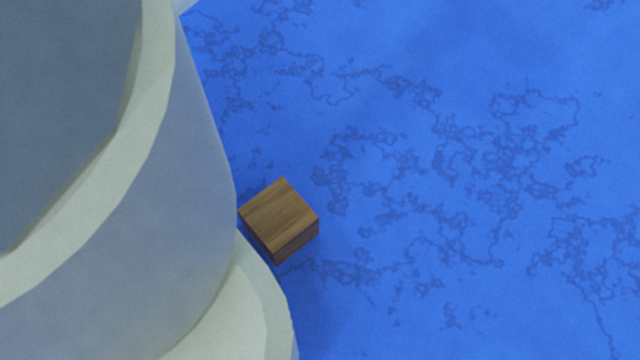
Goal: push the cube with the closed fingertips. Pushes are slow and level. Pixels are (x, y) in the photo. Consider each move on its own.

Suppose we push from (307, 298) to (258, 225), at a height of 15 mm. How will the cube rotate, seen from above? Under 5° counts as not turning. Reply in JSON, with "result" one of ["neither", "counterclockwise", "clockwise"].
{"result": "clockwise"}

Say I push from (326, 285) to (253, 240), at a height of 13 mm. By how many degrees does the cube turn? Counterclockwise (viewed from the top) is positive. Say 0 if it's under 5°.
-38

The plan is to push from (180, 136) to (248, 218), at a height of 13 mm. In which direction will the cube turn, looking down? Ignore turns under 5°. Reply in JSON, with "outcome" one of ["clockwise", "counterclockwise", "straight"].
{"outcome": "counterclockwise"}

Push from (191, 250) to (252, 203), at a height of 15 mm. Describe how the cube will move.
It slides, and turns clockwise by about 30° (seen from above).
